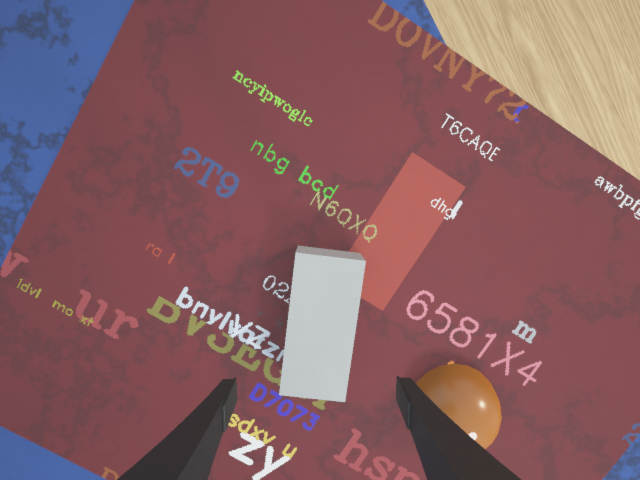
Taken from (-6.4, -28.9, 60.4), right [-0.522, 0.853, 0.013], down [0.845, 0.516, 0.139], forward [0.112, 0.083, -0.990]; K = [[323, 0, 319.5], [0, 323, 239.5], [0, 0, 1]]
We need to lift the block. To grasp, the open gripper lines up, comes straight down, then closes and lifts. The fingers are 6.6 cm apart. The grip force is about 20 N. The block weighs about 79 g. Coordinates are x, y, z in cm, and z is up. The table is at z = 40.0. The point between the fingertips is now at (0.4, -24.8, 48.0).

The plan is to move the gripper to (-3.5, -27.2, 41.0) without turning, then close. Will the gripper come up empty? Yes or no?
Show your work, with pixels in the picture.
Open fingertips: (261, 251) and (369, 250)
Their height above the table: 1.0 cm
Way in: clear.
The fingers overlap it by 1.5 cm from their tips.
Width at the pads: 4.0 cm
Once gripped, the pads press on it head-on.
Weight: about 79 g
Center of mass: (320, 321), 4.3 cm horizontally from the middle of where it's gripped
The pads can hold that.
Answer: No
